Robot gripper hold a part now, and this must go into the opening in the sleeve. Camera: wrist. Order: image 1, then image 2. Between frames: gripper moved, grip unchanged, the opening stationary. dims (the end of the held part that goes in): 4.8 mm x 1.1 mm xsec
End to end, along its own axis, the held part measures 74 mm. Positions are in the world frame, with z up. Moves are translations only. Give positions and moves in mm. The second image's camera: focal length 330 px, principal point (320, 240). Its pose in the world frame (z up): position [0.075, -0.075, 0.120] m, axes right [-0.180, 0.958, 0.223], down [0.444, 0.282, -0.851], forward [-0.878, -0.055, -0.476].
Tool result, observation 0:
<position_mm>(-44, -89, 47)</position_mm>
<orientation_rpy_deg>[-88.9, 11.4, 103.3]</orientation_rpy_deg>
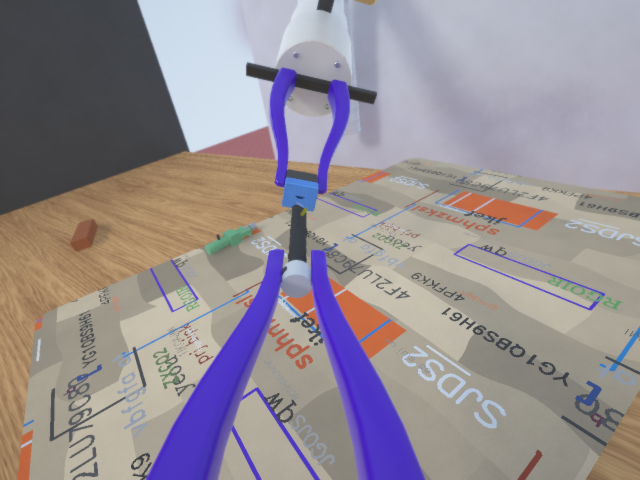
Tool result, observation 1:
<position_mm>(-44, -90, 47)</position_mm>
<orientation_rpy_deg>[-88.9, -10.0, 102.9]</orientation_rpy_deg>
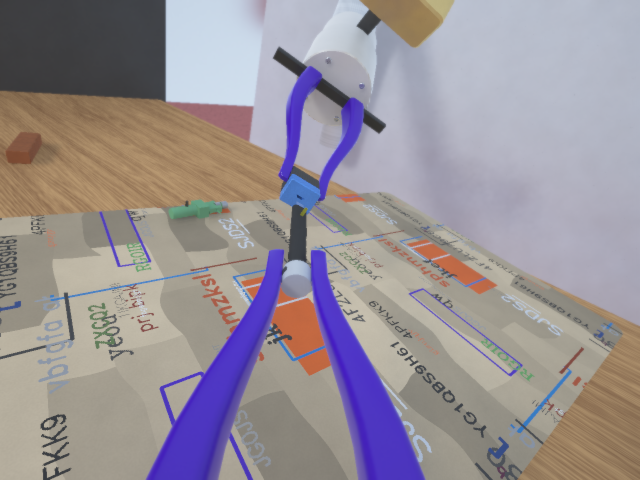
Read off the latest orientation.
[-88.9, -10.0, 102.9]
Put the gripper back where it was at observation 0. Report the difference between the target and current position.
(0, 1, 0)
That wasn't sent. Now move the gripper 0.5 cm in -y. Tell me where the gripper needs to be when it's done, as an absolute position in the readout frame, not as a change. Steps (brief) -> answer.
Now at (-44, -90, 47)
Move by (0, -5, 0)
x: -44 + 0 = -44
y: -90 - 5 = -95
z: 47 + 0 = 47
=> (-44, -95, 47)
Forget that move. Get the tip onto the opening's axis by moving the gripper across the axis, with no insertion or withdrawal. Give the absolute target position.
(-44, -90, 47)
